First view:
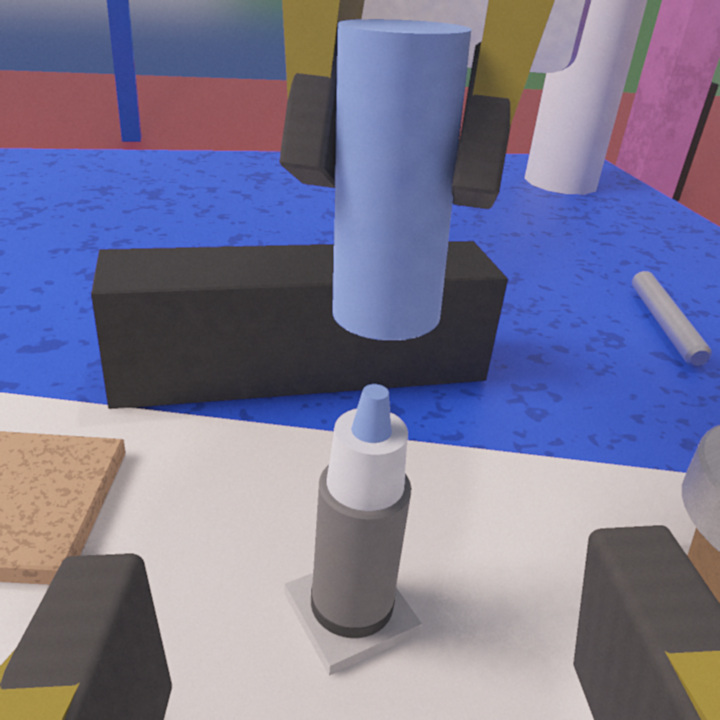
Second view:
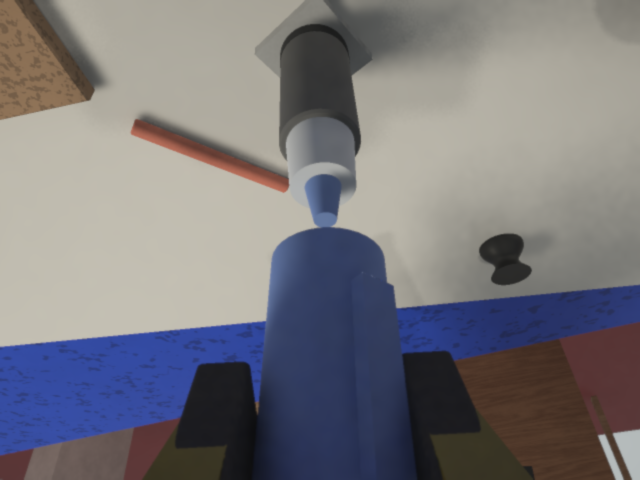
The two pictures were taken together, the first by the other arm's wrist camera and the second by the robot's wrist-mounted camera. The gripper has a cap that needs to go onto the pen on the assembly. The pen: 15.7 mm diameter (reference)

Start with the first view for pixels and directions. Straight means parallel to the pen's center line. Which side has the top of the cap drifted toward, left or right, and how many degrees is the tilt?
Left, 3°
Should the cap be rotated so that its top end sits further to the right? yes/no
yes
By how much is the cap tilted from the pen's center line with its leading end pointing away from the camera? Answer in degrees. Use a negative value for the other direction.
-1
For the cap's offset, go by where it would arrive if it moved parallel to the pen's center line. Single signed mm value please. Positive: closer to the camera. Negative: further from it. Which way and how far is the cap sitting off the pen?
-5
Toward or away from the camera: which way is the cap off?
Away from the camera
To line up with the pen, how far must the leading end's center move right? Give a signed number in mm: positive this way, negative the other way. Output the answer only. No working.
0
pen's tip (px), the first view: [375, 391]
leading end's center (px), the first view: [386, 314]
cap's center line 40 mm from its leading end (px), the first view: [401, 77]
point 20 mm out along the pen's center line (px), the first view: [386, 295]
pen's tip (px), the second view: [325, 220]
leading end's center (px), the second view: [328, 262]
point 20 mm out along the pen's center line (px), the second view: [331, 309]
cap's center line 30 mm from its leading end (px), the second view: [329, 451]
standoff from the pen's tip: 14 mm
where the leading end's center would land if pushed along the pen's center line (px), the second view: [324, 203]
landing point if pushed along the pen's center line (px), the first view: [379, 377]
